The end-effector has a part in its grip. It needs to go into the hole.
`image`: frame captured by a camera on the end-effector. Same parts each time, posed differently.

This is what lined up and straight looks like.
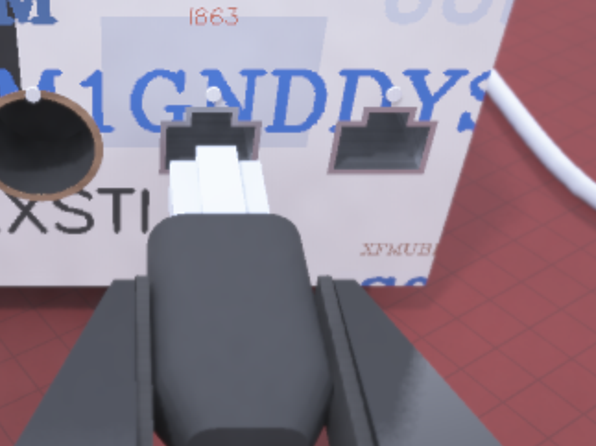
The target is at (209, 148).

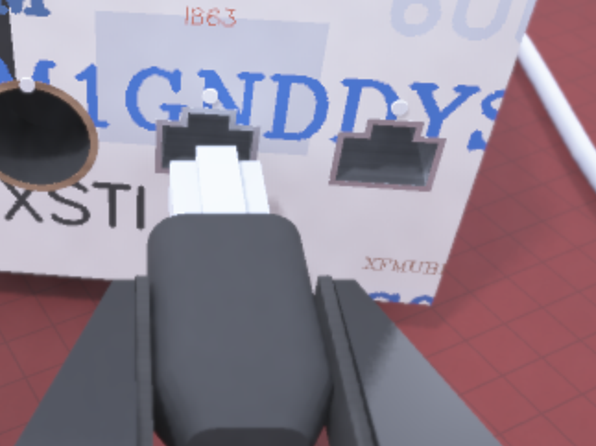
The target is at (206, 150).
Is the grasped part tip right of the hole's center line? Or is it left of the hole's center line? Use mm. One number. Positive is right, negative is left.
1.3
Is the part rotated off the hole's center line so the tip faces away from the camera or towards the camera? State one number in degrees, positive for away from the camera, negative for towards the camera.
2
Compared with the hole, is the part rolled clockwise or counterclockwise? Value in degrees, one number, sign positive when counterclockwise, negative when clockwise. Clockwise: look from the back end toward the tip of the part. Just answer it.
0
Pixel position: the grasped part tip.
(213, 180)
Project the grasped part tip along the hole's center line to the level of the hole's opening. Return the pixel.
(214, 159)
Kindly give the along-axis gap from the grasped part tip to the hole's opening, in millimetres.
4.7

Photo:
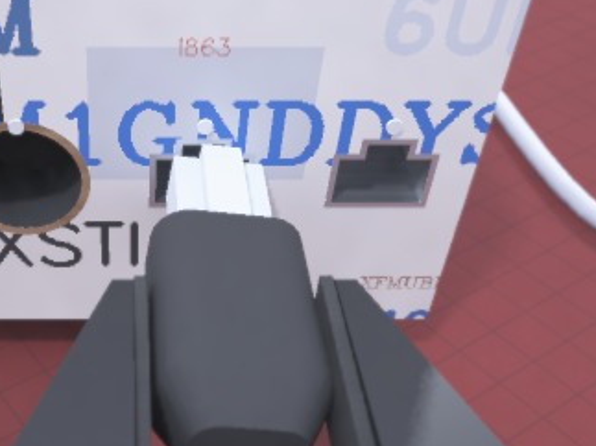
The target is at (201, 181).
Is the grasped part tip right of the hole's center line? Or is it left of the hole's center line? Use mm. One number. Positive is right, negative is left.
1.6
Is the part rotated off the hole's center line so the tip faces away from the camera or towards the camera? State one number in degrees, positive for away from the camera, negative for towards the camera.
0
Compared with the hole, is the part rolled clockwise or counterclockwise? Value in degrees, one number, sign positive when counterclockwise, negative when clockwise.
-7
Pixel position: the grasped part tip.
(213, 179)
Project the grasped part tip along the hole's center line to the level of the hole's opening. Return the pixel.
(213, 179)
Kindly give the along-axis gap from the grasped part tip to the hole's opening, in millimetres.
0.1

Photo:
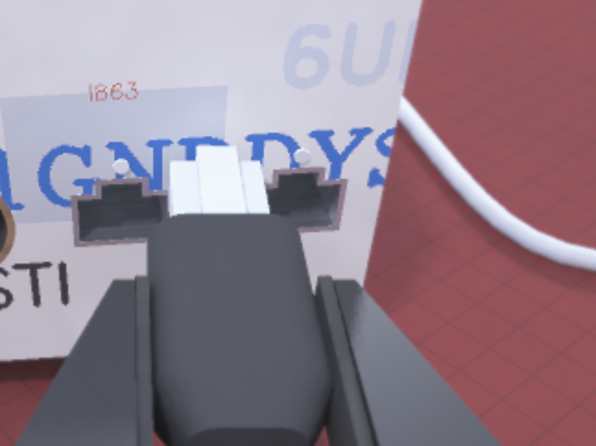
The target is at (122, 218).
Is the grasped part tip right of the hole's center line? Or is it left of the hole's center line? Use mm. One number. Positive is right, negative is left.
12.9
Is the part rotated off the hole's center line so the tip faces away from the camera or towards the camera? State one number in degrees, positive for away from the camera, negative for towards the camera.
-1
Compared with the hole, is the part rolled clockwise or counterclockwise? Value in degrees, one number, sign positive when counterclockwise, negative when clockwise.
-1
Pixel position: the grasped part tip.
(213, 180)
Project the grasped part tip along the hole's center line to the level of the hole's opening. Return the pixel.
(212, 177)
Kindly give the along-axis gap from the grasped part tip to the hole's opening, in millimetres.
0.9

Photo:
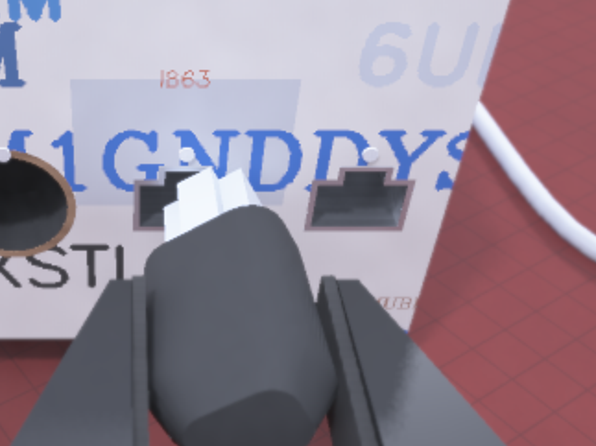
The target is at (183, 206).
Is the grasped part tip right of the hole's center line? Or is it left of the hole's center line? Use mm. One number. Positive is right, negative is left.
3.9
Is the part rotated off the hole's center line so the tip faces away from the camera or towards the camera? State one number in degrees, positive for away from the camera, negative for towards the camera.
9
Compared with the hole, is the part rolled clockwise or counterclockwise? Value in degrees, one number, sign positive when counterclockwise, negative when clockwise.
31
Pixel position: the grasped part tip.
(213, 206)
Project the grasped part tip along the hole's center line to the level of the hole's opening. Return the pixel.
(212, 201)
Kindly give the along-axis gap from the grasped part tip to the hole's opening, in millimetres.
1.0

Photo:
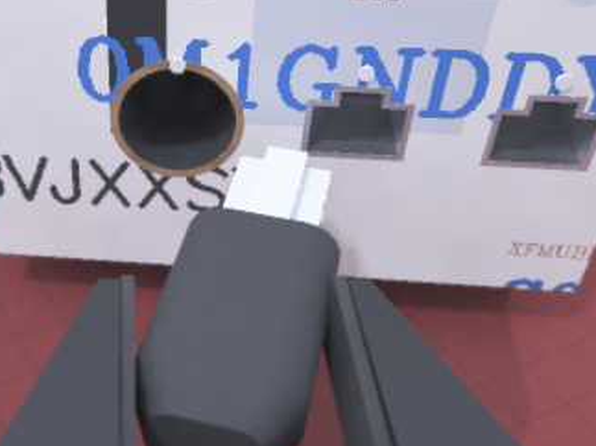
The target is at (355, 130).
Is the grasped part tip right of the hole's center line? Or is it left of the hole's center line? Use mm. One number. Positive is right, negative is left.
-9.7
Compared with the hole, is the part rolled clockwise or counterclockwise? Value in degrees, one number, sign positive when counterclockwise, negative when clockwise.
-1
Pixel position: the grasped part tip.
(283, 183)
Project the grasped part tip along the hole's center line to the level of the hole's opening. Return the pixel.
(283, 153)
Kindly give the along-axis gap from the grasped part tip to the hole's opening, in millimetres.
7.0

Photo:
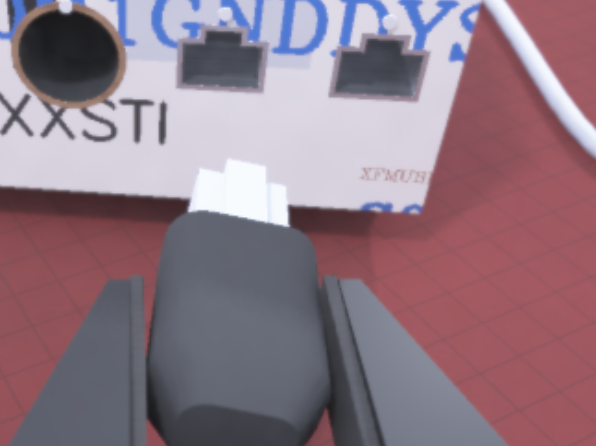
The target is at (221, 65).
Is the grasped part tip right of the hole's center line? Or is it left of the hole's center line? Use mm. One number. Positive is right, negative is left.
3.1
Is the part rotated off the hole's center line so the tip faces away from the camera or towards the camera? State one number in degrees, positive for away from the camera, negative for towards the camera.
6
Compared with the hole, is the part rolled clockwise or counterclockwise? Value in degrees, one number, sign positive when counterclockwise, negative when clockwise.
-9
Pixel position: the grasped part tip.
(236, 197)
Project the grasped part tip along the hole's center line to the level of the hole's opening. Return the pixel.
(240, 88)
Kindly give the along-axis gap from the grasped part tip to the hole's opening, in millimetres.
28.4

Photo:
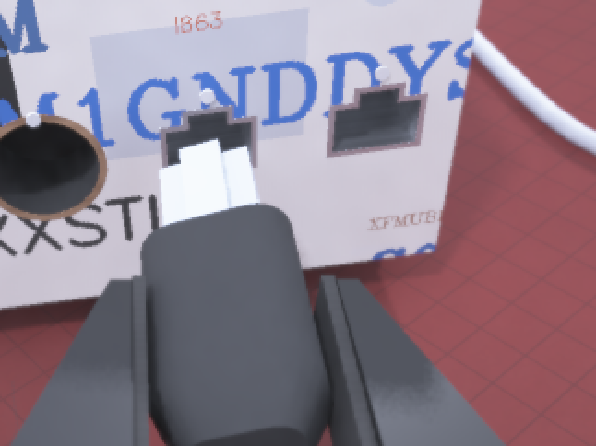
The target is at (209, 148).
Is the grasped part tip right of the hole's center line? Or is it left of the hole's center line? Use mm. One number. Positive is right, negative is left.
-1.1
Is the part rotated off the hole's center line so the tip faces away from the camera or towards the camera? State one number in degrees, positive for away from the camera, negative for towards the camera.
0
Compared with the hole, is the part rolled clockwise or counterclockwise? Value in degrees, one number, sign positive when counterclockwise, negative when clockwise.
12
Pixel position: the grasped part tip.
(208, 176)
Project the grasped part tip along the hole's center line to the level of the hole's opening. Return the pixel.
(197, 133)
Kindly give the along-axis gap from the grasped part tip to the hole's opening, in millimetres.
10.3
